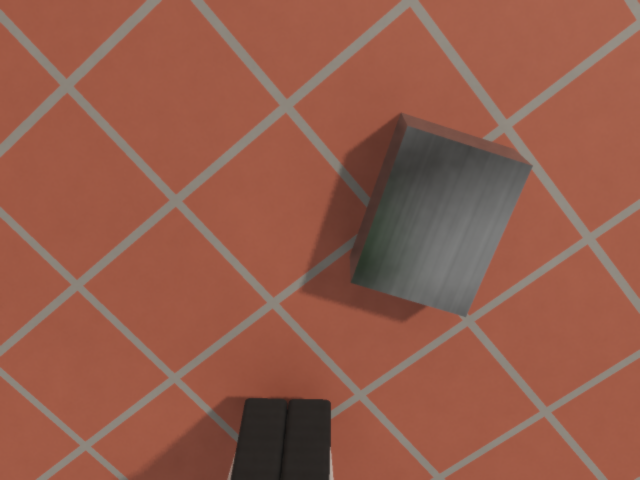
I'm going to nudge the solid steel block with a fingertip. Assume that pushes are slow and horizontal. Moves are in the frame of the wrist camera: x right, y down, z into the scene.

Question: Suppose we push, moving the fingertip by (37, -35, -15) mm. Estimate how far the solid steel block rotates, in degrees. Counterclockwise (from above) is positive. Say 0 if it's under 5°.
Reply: 29
